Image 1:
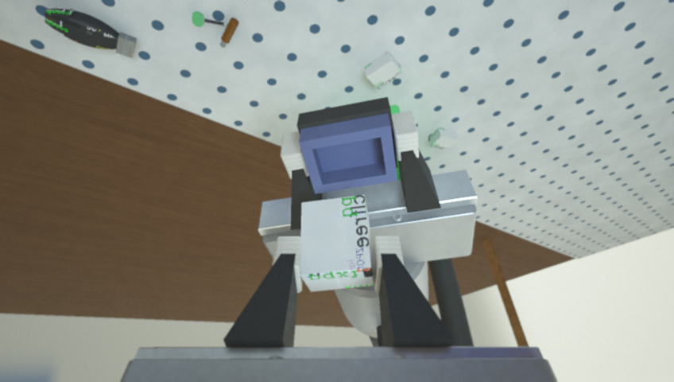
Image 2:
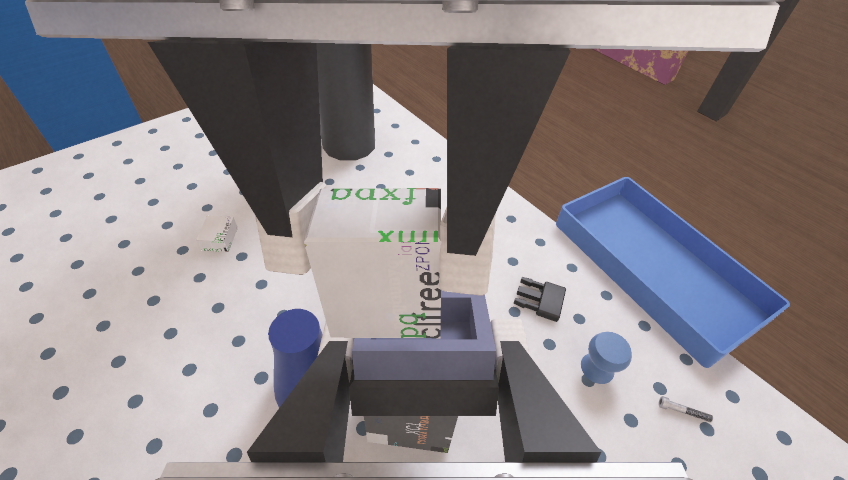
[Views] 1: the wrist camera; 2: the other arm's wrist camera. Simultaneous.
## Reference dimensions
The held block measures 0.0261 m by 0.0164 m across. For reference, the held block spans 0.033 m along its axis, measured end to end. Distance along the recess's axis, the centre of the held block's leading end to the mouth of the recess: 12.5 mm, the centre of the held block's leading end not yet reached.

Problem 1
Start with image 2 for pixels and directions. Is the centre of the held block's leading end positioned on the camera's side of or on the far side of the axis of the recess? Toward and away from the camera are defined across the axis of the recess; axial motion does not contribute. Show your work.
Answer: Image 2: leading end at (388, 311), recess at (424, 317)
Image 1: leading end at (336, 208), recess at (350, 162)
Let g be the gap along the axis, d the offset away from image 2's camera, and s the offset to the right in image 2
s ≈ -9.6 mm
In image 2 it looks 1.4 mm out along the axis: 0.79 g + 0.62 d + 0.03 s = 1.4
In image 1 it looks 19.4 mm out along the axis: 0.57 g - 0.81 d - 0.15 s = 19.4
Solving: g = 12.6 mm, d = -13.3 mm
Final answer: Camera's side
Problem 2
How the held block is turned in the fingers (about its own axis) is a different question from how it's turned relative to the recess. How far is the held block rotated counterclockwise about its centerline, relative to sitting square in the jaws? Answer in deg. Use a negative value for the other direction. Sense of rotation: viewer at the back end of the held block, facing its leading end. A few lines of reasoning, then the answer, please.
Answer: Across its leading end, its midline runs from (338, 311) to (437, 311)
Square in the fingers, that would run from (340, 304) to (437, 318)
So it's rolled about 10° counterclockwise
Final answer: 10
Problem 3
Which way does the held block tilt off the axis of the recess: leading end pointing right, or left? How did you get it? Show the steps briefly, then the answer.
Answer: Leading end at (388, 311)
30 mm back along its center line: (377, 221)
If it were straight, that would be at (383, 201)
The difference has a component of 4.4 px left
At about 4.73 px/mm, that's 4.4 / 4.73 = 0.9 mm
Its back end leans asin(0.9 / 30) = 2° that way, so its leading end points right
Final answer: Right
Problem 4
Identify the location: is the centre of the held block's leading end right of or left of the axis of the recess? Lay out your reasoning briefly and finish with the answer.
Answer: Leading end at (388, 311), recess at (424, 317)
Gap along the axis ≈ 12.5 mm
Pushed straight in, it lands at (389, 349)
Its miss has a component of 34.7 px left
Scale that way ≈ 3.62 px/mm
Offset = 34.7 / 3.62 = 9.6 mm
Final answer: Left
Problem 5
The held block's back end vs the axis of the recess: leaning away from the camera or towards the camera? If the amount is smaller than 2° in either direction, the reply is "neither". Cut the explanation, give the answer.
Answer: Towards
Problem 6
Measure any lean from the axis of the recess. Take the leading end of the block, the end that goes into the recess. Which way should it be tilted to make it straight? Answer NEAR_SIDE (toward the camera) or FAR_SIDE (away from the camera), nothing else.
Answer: NEAR_SIDE
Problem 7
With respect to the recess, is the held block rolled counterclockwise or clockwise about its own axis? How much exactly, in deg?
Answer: 1° clockwise
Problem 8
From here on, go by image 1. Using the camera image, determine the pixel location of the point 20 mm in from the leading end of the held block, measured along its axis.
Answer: (337, 250)
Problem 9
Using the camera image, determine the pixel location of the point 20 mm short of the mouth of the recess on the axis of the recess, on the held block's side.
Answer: (351, 191)
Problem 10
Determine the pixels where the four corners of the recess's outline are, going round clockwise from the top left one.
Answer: (311, 149), (380, 137), (386, 174), (322, 184)
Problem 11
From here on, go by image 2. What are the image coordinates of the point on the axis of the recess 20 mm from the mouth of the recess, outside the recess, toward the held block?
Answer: (424, 257)
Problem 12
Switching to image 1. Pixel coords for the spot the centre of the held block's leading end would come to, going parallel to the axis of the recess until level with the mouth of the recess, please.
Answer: (336, 189)
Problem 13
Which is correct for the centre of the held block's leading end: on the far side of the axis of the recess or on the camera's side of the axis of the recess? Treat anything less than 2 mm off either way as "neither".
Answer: Far side
